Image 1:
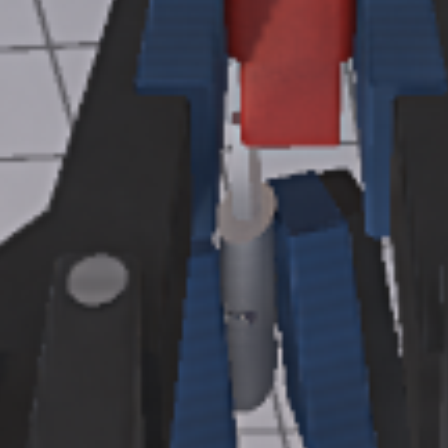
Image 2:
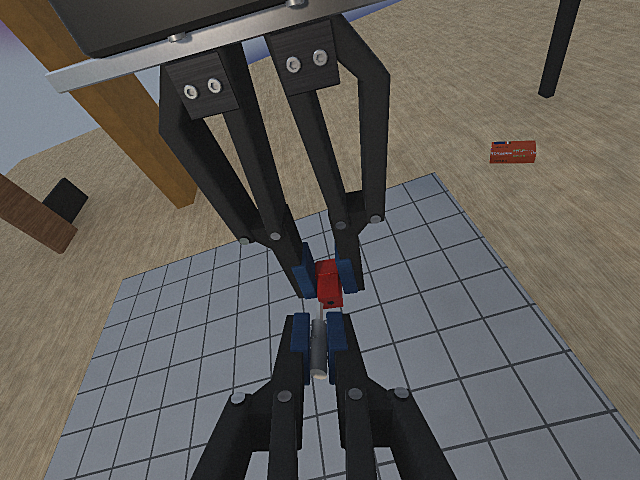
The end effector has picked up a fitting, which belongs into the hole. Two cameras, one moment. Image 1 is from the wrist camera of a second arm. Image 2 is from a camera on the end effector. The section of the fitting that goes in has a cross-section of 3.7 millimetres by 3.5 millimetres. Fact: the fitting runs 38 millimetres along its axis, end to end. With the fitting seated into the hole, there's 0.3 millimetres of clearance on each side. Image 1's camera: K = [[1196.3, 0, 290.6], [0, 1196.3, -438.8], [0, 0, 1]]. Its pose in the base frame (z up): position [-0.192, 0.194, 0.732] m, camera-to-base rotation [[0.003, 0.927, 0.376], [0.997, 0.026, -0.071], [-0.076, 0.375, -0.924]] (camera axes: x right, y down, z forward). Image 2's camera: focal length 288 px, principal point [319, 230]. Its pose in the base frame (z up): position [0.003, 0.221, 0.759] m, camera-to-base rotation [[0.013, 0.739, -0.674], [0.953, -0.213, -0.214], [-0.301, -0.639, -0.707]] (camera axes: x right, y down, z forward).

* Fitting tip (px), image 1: [243, 118]
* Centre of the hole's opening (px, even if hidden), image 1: [291, 107]
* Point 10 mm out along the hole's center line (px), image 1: [291, 167]
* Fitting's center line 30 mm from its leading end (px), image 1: [248, 325]
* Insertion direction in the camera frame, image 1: [0.00, -0.93, -0.36]
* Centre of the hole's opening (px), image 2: [330, 302]
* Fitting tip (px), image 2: [319, 303]
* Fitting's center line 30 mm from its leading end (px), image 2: [318, 356]
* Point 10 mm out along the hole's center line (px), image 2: [331, 320]
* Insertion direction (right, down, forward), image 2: [-0.01, -0.73, 0.68]
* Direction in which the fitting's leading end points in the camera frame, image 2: [0.02, -0.61, 0.79]
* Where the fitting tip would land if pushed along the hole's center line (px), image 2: [319, 303]
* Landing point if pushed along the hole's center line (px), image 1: [243, 115]
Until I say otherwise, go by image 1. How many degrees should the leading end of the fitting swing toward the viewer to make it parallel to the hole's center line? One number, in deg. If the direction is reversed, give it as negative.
10
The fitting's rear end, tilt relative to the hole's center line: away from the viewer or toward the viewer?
Toward
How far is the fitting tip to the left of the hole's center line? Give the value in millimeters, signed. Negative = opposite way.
5.9
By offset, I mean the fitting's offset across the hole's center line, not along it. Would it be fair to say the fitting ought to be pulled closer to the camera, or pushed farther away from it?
pushed
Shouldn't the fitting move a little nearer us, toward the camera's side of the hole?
No
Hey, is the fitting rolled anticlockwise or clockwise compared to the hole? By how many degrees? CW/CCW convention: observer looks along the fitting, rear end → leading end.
Unclear from this view: probably between 2° anticlockwise and 43° anticlockwise. I'd look again from closer, or from another side.
